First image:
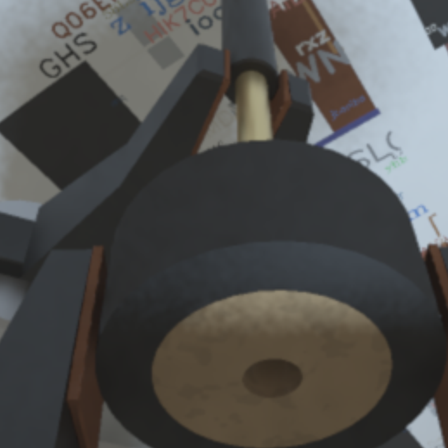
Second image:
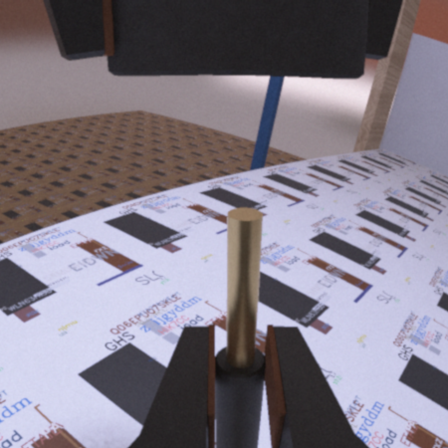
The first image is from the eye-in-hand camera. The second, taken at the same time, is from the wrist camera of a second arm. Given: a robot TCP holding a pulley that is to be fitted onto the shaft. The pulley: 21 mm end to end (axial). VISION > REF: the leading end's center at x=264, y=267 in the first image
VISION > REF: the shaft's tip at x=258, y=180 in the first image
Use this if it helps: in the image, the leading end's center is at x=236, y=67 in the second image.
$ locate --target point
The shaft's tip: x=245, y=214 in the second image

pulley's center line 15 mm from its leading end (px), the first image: x=270, y=344
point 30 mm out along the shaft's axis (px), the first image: x=267, y=299
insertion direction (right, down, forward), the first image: [-0.01, -0.71, 0.71]
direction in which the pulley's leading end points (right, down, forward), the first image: [-0.01, -0.71, 0.71]
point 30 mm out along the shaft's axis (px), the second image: x=247, y=55
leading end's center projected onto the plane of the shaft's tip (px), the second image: x=234, y=207
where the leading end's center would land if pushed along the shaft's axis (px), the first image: x=257, y=161

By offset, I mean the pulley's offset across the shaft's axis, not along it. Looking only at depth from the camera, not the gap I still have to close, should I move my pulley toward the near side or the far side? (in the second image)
Toward the near side.

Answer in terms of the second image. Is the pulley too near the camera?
No

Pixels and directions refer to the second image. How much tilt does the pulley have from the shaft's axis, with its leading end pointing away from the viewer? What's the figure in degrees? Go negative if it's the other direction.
0

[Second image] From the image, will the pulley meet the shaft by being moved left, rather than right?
No

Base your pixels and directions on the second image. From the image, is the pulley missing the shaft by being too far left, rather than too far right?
Yes
